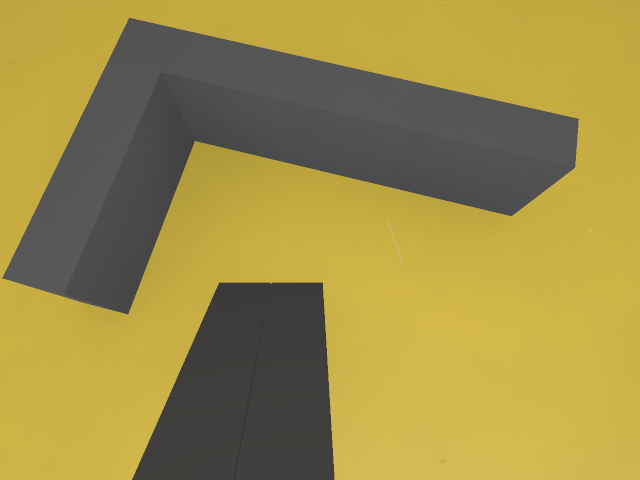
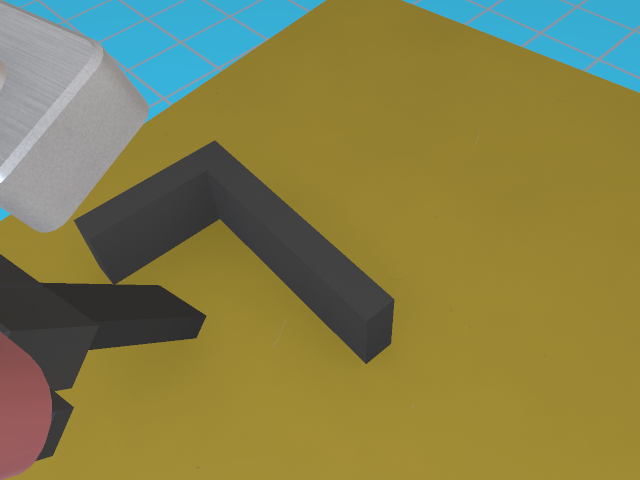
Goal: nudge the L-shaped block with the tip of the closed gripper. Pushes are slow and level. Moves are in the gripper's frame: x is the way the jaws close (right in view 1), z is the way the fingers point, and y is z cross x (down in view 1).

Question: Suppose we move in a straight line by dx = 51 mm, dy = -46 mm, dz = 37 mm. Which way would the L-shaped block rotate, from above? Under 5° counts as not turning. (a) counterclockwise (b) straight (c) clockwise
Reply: a
